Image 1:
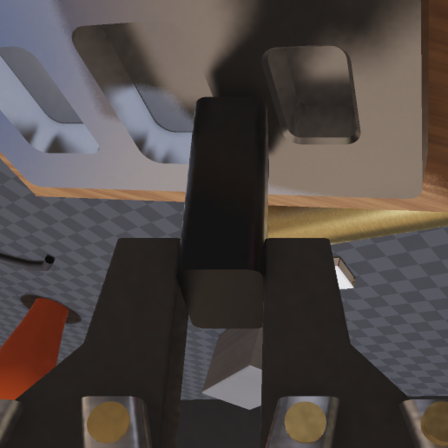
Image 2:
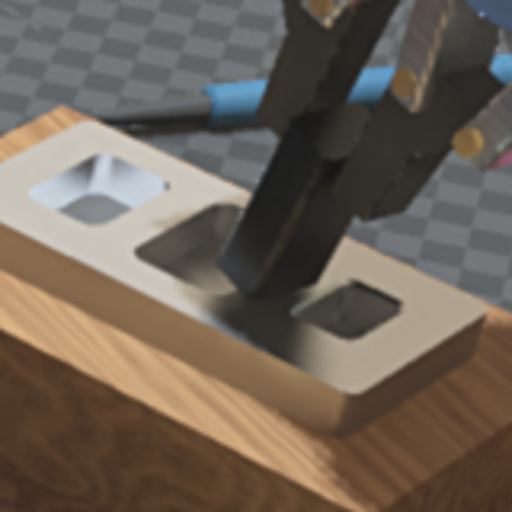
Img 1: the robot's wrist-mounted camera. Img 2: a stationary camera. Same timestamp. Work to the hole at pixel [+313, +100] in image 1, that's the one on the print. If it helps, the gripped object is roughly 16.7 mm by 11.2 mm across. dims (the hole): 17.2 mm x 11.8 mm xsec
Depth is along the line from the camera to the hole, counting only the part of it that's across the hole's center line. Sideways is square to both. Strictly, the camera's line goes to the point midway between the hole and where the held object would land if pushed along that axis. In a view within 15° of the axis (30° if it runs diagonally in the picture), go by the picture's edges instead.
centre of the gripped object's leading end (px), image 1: (234, 137)
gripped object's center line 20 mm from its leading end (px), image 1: (228, 235)
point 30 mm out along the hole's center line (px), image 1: (267, 264)
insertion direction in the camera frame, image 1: [0.22, -0.88, 0.42]
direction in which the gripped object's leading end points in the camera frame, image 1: [0.00, -0.88, 0.47]
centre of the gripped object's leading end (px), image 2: (267, 272)
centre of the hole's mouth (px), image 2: (349, 309)
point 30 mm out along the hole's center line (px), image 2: (392, 154)
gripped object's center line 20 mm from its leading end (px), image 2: (314, 184)
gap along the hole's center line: 2.7 mm
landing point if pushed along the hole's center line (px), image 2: (263, 286)
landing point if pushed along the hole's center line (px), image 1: (238, 125)

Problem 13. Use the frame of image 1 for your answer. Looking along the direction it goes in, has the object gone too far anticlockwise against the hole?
No

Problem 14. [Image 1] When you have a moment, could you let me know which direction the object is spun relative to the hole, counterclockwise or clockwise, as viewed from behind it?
Clockwise

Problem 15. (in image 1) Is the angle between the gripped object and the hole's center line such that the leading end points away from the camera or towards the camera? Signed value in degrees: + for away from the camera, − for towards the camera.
6

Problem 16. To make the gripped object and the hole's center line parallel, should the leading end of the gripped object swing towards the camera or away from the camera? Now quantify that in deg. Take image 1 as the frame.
6° towards

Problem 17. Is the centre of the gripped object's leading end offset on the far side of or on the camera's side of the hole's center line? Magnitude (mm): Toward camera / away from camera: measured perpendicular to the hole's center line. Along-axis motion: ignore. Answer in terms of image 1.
11.0 mm to the far side

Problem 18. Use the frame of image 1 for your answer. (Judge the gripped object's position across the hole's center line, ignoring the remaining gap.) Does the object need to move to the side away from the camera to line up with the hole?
No

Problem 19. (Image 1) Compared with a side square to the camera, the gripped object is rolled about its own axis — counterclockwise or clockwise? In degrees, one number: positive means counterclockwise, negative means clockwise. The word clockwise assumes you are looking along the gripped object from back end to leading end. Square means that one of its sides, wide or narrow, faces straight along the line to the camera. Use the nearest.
7

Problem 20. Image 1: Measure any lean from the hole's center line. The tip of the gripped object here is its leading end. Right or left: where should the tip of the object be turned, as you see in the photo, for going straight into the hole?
right

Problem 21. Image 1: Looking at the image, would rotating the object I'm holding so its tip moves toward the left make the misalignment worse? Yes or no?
Yes
